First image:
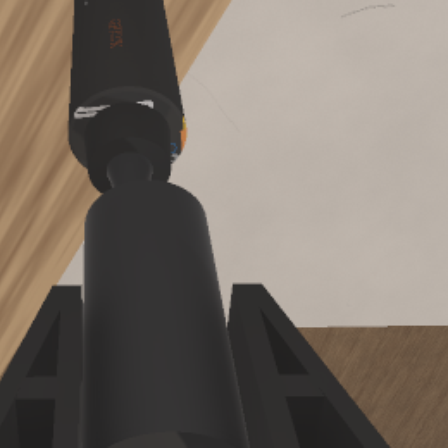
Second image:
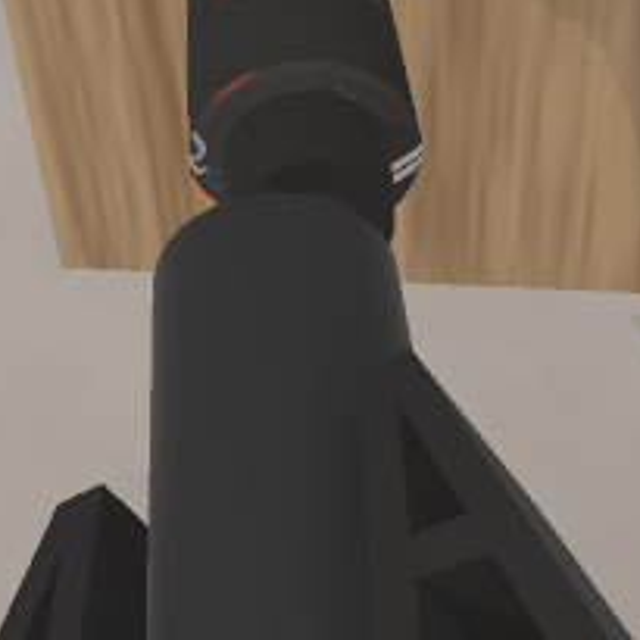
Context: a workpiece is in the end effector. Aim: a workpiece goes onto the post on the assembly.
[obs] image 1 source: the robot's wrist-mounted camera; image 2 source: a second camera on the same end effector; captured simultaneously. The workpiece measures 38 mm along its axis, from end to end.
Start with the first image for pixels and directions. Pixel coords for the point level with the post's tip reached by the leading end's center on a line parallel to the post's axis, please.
x=144, y=211

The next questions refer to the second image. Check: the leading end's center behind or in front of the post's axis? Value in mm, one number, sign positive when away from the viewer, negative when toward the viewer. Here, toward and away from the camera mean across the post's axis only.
-2.3

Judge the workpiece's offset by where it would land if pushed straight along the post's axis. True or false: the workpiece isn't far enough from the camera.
True

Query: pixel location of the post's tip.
x=319, y=274

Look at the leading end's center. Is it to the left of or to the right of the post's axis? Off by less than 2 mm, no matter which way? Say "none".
Left

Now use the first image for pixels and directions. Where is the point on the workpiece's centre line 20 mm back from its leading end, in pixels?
x=155, y=338

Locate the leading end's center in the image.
x=145, y=225

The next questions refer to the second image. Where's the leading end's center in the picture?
x=275, y=284

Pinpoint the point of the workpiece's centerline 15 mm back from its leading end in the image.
x=288, y=446

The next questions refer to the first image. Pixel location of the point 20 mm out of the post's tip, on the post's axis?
x=138, y=301

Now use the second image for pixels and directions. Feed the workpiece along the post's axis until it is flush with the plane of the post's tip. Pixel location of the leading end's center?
x=273, y=257

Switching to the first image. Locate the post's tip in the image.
x=131, y=194
